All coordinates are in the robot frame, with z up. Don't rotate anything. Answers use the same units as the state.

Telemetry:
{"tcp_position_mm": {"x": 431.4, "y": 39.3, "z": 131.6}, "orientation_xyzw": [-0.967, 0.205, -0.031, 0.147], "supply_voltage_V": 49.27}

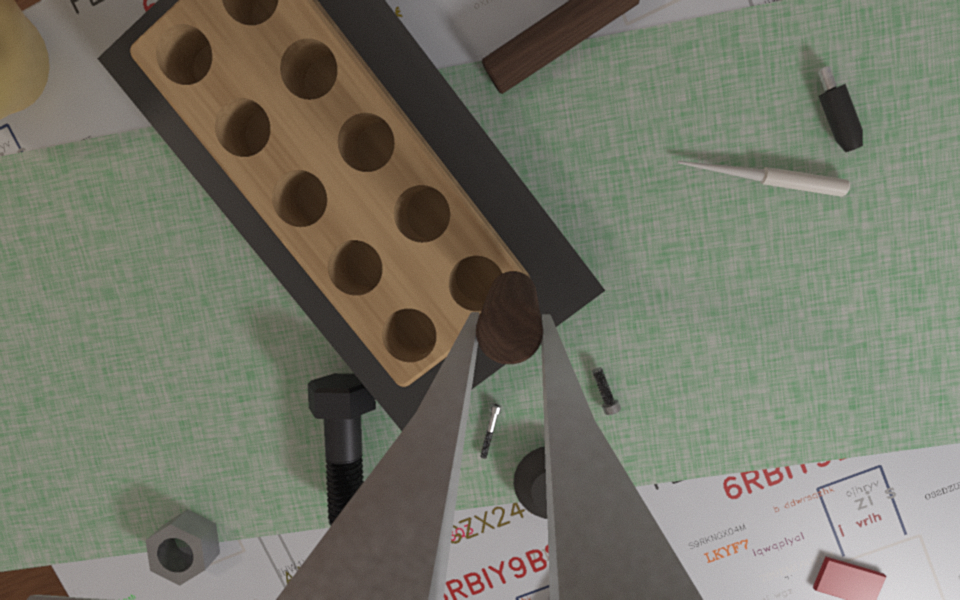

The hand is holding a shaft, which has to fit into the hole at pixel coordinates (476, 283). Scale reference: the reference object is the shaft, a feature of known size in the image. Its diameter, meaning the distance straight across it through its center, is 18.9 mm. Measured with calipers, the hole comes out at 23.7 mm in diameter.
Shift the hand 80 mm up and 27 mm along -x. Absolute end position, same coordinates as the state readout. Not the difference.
{"x": 404.4, "y": 39.3, "z": 211.6}
